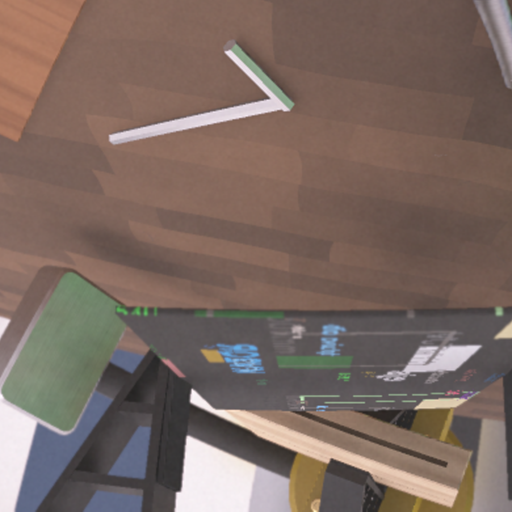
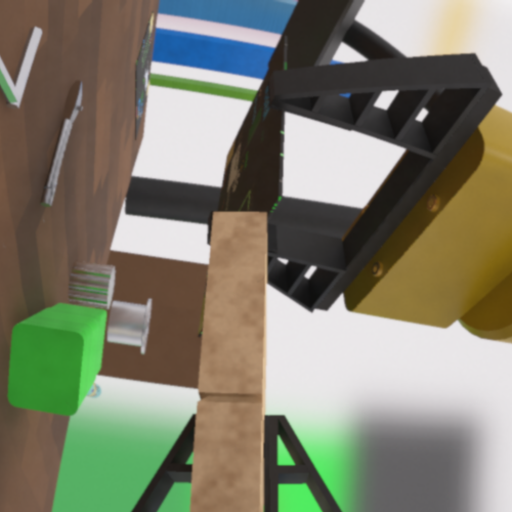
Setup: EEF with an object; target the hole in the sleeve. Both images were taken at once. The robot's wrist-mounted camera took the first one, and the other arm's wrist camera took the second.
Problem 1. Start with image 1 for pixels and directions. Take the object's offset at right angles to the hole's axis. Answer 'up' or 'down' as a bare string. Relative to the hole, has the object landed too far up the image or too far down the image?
up
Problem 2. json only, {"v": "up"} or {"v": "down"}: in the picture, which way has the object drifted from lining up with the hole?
{"v": "up"}
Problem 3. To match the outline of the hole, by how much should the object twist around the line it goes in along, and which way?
Clockwise, 23°.
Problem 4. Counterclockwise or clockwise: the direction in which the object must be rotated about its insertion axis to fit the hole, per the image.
clockwise
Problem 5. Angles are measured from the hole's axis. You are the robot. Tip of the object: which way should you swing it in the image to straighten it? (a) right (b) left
a
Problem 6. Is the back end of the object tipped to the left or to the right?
right
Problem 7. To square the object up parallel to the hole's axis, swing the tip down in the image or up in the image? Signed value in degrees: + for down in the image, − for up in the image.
5
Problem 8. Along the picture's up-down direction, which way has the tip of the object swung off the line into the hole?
Upward
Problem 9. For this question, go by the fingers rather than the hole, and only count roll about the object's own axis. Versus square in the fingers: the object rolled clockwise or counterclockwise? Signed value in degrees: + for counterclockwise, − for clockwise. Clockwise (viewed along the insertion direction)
2
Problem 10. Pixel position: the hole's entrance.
[334, 425]
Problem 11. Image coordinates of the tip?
[335, 408]
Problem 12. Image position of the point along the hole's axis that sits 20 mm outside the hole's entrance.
[321, 407]
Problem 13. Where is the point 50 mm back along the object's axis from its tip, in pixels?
[346, 371]
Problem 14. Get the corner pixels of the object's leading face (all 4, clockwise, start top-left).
[220, 405], [448, 404], [449, 407], [220, 409]
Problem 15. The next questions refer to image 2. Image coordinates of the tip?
[233, 277]
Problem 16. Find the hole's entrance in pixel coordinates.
[245, 296]
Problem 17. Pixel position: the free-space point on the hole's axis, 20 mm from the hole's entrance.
[248, 227]
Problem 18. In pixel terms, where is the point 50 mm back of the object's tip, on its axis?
[247, 155]
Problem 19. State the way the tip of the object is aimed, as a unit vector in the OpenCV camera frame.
[-0.04, 0.73, -0.68]
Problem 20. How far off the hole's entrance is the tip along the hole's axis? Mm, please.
5.1 mm
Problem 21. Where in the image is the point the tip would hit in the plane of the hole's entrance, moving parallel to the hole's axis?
[232, 295]
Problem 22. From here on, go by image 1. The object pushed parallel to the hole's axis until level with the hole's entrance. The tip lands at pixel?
[338, 413]
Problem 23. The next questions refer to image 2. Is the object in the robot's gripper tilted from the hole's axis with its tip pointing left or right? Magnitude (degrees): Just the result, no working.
Left, 2 degrees
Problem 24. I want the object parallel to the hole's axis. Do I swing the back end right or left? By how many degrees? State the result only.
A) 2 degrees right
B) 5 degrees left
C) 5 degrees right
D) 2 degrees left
D
